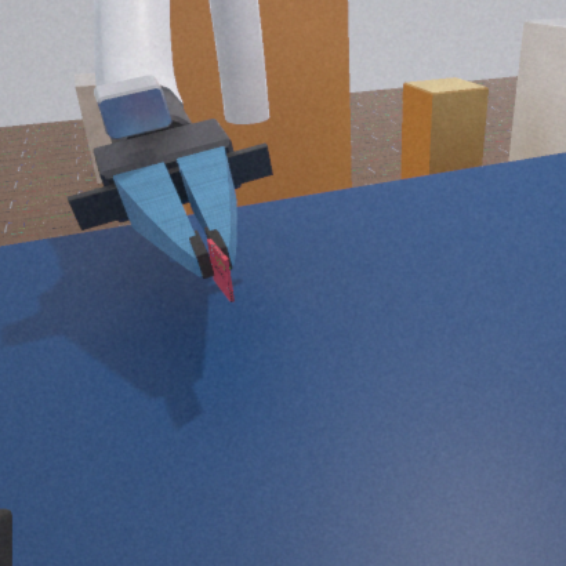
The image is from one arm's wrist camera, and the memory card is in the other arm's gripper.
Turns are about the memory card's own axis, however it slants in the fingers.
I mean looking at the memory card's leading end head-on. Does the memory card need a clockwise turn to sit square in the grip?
No
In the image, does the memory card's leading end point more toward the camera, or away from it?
Toward
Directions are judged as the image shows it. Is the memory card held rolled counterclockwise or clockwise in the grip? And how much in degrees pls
7° clockwise
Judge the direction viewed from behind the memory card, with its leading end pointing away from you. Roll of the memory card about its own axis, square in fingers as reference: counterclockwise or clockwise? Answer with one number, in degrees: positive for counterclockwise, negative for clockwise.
7
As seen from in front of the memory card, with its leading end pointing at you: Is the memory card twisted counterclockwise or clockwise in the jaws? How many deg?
7° clockwise
